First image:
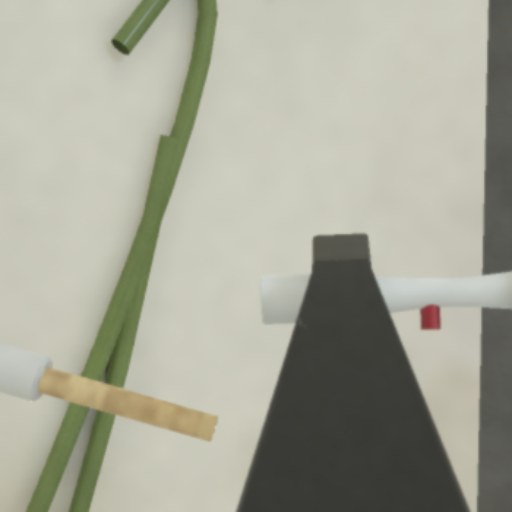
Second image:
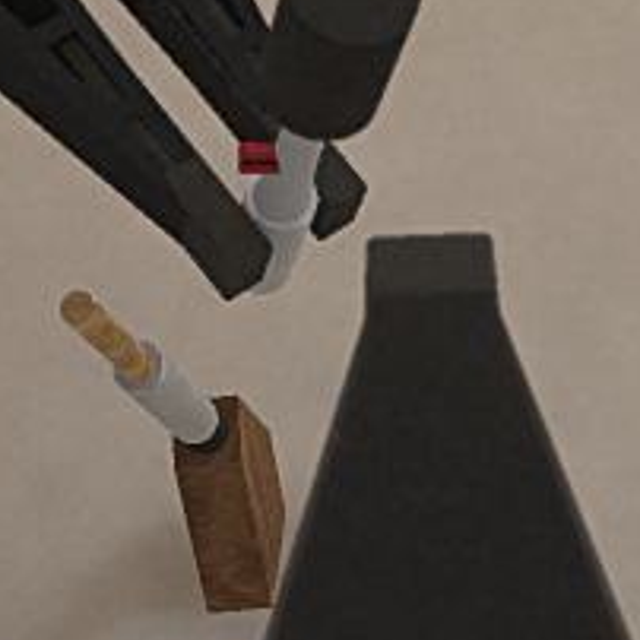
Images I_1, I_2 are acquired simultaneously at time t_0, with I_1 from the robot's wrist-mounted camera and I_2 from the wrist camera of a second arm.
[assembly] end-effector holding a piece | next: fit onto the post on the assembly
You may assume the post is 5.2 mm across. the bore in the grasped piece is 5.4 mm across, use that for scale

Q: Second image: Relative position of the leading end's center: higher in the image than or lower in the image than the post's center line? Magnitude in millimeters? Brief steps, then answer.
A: Leading end at [258, 264], post at [77, 307]
Gap along the axis ≈ 1.7 mm
Pushed straight on, it lands at [260, 267]
Its miss has a component of 34.0 px up in the image
Scale that way ≈ 6.68 px/mm
Offset = 34.0 / 6.68 = 5.1 mm
Final answer: 5.1 mm higher
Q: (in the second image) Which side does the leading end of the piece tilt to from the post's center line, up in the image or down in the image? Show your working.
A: Leading end at [258, 264]
50 mm back along its center line: [319, 86]
If it were straight, that would be at [176, 129]
The difference has a component of 47.1 px up in the image
At about 8.17 px/mm, that's 47.1 / 8.17 = 5.8 mm
Its back end leans asin(5.8 / 50) = 7° that way, so its leading end points down in the image
Final answer: down
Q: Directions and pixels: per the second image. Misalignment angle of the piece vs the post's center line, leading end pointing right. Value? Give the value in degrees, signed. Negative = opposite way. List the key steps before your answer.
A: Leading end at [258, 264]
50 mm back along its center line: [319, 86]
If it were straight, that would be at [176, 129]
The difference has a component of 137.5 px right
At about 8.66 px/mm, that's 137.5 / 8.66 = 15.9 mm
Its back end leans asin(15.9 / 50) = 19° that way, so its leading end points left
Final answer: -19
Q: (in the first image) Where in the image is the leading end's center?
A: [262, 300]
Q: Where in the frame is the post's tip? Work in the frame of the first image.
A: [214, 429]
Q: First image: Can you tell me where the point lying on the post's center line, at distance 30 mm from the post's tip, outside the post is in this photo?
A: [360, 471]
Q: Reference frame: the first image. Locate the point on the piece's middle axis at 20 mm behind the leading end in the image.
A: [365, 296]
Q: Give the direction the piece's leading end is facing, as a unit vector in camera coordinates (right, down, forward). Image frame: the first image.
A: [-1.00, 0.04, 0.02]
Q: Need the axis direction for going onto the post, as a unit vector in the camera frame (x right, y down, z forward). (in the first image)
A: [-0.95, -0.29, -0.06]
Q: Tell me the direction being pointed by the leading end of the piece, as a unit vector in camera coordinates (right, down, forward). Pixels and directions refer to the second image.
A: [-0.22, 0.35, 0.91]
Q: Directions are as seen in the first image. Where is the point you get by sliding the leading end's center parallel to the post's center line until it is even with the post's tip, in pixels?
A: [254, 297]
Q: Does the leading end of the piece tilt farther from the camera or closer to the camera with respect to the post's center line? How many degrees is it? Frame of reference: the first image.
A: 7 degrees farther
